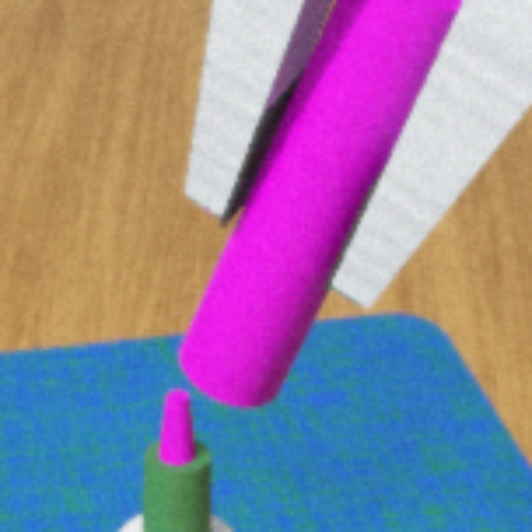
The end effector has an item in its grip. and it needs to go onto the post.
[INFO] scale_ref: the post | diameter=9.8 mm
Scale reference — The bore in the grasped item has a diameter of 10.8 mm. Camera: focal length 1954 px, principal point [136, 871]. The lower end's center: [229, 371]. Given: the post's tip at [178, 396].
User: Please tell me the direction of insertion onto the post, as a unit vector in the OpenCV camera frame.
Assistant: [0.01, 0.73, 0.69]
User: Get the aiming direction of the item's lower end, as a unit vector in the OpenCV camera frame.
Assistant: [-0.32, 0.56, 0.76]
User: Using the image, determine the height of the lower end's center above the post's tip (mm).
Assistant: 4.5
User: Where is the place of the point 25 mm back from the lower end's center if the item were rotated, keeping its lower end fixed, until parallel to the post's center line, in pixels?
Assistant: [234, 178]
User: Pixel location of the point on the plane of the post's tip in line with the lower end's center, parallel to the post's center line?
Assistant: [228, 402]
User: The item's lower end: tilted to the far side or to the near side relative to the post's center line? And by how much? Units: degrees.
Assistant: 10° to the far side
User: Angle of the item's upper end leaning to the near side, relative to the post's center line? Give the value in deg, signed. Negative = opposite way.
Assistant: +10
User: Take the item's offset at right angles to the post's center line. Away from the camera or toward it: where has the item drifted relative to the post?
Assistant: Toward it
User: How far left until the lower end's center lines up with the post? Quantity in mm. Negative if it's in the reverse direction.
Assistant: +6.4
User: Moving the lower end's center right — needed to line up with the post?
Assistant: no
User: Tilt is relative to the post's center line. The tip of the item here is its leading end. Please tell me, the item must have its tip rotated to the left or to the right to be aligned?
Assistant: To the right.
